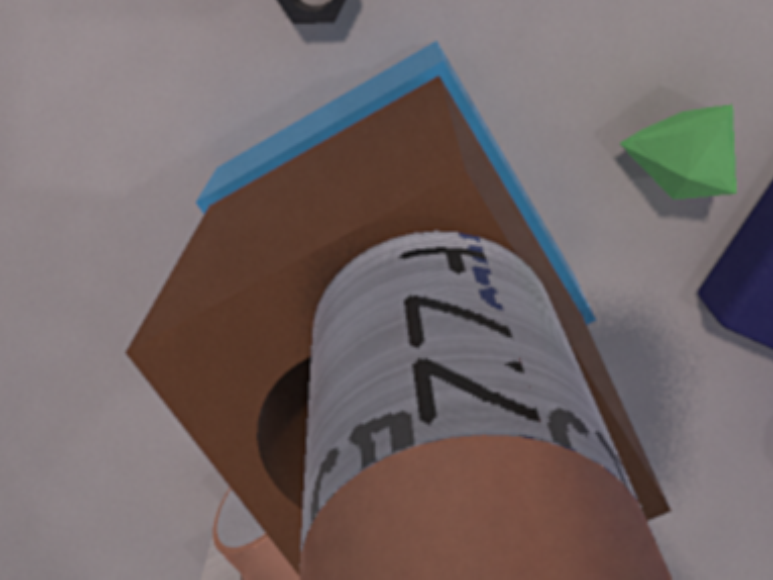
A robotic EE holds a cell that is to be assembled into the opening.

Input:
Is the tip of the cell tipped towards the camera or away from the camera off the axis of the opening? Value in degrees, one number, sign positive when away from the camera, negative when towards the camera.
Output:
-5
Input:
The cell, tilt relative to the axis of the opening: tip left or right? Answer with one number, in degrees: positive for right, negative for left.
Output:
-3
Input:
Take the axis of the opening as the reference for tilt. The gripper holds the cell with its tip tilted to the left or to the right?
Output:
The tip is tilted to the left.
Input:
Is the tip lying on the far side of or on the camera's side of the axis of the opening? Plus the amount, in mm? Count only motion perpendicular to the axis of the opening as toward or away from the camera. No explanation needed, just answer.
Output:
camera's side, 22 mm
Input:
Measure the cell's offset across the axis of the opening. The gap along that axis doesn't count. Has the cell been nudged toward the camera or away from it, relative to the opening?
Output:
Toward it
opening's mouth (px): (366, 441)
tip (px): (432, 334)
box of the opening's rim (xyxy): [256, 345, 477, 529]
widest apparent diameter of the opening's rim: 222 px
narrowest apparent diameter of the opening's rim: 183 px
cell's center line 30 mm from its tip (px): (469, 538)
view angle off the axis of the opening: 42°
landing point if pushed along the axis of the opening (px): (430, 316)
